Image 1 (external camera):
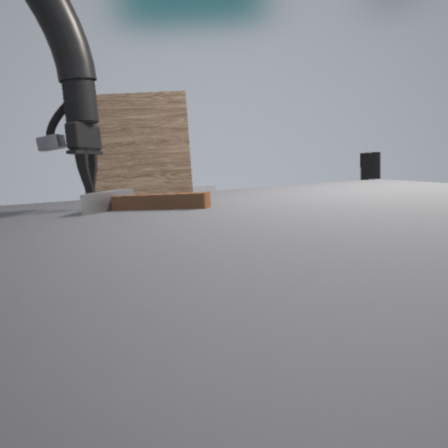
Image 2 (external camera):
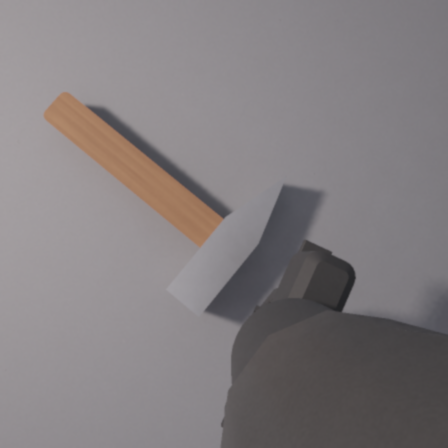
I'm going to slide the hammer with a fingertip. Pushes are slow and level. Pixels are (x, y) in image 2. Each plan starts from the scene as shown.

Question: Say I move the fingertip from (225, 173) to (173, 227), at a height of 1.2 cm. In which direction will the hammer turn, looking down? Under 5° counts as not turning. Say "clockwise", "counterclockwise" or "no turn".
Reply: counterclockwise

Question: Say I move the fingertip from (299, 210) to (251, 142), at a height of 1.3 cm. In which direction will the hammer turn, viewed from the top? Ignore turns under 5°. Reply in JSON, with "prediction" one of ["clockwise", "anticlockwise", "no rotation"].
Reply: {"prediction": "anticlockwise"}

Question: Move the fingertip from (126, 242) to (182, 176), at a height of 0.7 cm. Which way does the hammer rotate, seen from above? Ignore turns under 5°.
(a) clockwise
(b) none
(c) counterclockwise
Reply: a

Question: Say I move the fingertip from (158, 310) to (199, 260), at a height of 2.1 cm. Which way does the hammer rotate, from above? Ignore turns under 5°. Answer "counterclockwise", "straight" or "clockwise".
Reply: straight

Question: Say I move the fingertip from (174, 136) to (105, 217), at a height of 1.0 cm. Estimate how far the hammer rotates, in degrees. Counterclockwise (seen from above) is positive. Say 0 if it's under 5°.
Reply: 37

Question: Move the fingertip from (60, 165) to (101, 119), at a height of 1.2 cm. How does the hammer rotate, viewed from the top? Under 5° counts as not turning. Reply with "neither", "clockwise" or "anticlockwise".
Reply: clockwise

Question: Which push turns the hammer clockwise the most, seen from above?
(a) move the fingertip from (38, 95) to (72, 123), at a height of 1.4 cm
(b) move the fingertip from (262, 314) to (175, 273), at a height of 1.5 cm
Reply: (b)

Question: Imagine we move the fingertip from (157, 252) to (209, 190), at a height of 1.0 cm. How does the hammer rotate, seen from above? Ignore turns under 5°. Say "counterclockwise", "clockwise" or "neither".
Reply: clockwise

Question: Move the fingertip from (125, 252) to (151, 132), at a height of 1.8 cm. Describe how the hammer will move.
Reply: It slides, and turns clockwise by about 25° (seen from above).

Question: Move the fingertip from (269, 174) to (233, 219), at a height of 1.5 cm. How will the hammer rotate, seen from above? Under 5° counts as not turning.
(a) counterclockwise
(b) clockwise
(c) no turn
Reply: b
